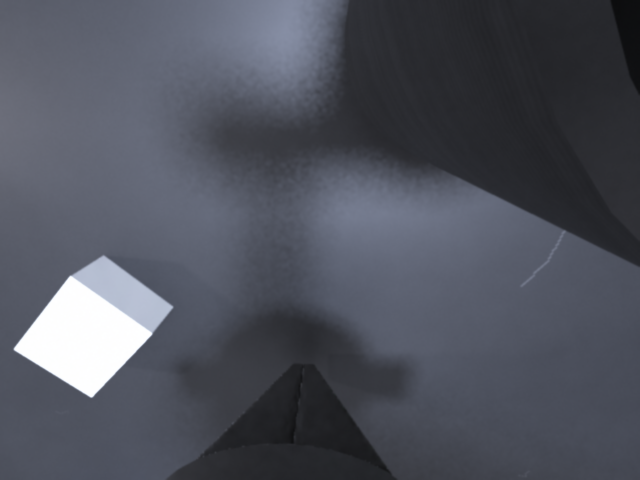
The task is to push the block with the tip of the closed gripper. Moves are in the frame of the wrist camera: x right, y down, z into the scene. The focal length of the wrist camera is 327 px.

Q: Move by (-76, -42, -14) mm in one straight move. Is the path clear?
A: No.
